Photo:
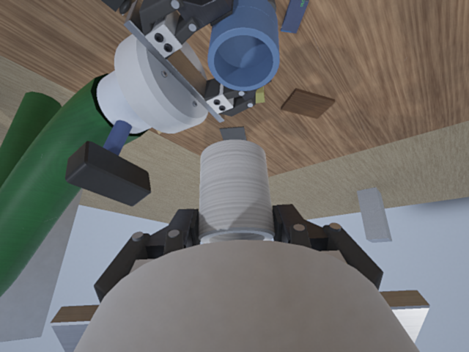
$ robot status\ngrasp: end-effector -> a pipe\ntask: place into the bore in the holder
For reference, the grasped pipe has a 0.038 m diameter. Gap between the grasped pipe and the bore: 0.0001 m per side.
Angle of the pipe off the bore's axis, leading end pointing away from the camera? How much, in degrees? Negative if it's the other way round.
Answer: 1
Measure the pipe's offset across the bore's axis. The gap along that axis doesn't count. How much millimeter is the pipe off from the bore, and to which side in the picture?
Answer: 3.1 mm to the left
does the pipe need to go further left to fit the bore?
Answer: no
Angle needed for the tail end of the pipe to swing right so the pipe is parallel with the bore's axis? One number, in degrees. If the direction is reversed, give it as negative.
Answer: -5
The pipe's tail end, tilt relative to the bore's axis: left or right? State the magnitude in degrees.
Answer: Right, 5°
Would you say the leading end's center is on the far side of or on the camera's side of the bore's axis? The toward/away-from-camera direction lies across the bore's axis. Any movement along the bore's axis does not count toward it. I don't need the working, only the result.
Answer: Far side
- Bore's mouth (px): (243, 63)
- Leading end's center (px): (233, 158)
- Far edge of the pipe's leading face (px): (232, 173)
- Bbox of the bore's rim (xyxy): [213, 35, 273, 86]
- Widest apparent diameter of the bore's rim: 59 px
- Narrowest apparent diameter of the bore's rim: 51 px
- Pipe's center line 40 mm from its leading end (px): (236, 225)
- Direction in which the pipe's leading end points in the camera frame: [-0.04, -0.89, 0.46]
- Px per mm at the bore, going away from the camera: 1.3
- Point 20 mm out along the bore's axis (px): (242, 86)
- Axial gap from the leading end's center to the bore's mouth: 62.5 mm
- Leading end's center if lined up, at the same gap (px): (239, 144)
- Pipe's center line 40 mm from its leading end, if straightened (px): (229, 225)
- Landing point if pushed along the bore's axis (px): (237, 82)
